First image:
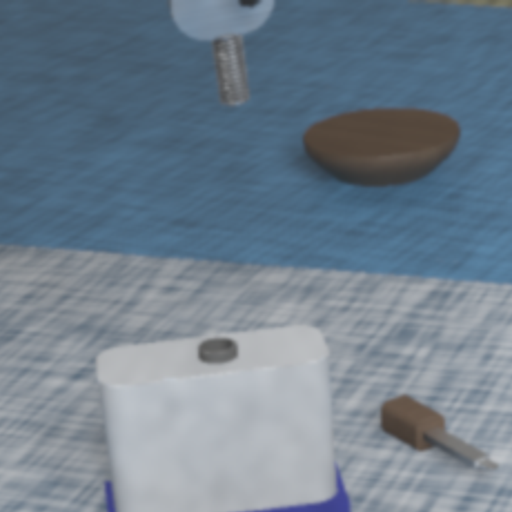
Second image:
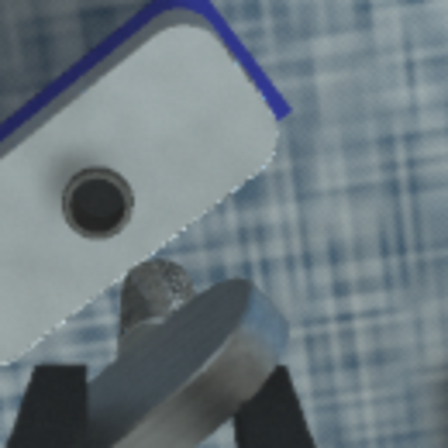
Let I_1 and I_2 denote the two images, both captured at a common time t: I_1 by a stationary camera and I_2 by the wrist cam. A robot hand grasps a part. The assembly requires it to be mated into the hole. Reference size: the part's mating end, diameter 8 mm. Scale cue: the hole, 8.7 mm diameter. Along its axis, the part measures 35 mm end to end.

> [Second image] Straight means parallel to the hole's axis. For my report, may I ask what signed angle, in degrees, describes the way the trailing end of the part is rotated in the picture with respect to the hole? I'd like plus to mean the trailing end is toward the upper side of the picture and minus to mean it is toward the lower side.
-5°

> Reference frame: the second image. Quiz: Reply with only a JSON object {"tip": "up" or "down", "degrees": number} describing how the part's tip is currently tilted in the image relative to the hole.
{"tip": "up", "degrees": 5}

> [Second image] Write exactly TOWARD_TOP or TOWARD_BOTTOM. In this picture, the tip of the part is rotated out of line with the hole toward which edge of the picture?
TOWARD_TOP

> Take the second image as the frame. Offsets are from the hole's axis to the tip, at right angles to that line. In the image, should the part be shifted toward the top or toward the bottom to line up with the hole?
Toward the bottom

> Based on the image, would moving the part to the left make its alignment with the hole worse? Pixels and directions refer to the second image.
No

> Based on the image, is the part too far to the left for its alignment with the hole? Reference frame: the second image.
No
